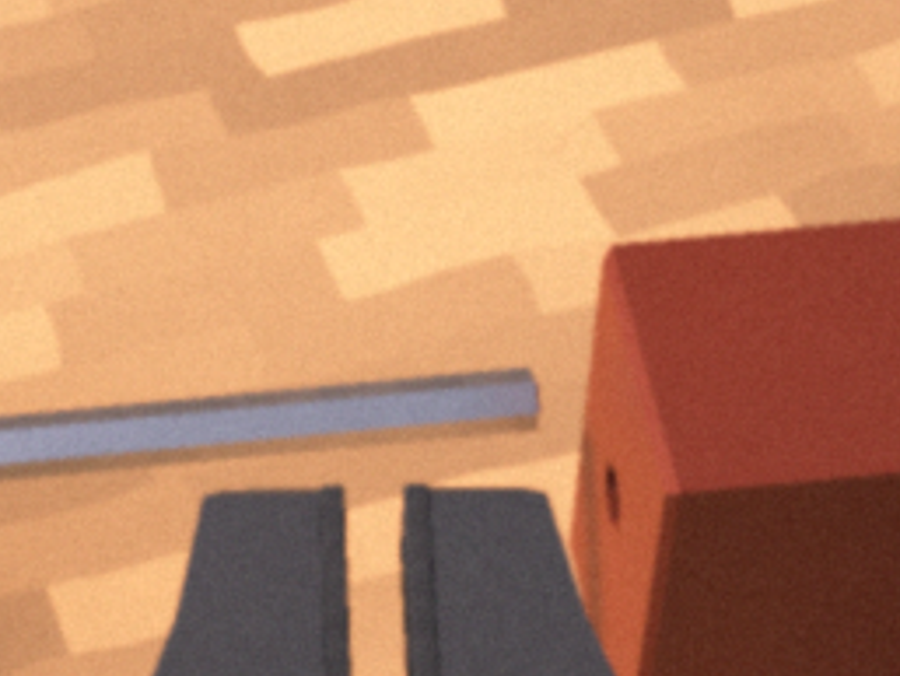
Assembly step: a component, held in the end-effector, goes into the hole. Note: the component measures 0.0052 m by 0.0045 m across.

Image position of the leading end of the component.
[535, 398]
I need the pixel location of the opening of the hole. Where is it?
[612, 496]
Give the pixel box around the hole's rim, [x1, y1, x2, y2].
[605, 461, 620, 531]
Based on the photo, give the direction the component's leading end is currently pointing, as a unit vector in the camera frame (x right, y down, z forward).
[0.99, -0.09, 0.04]
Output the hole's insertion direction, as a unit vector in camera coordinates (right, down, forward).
[0.99, -0.09, 0.04]
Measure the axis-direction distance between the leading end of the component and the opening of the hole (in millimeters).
4
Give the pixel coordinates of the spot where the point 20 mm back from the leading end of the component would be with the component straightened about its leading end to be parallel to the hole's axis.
[288, 421]
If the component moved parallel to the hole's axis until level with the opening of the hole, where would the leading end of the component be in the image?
[585, 393]
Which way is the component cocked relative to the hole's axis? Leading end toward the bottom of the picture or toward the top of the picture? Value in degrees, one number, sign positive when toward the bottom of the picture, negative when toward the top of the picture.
0.0
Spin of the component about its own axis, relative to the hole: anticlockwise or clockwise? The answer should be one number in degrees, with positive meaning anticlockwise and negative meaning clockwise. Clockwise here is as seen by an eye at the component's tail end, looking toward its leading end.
-10.1
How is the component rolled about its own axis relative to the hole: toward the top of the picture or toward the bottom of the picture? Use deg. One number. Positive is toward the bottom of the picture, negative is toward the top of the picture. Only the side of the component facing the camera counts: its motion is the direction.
10.1
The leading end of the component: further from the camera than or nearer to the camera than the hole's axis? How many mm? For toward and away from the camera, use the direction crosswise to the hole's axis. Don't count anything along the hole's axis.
8 mm further
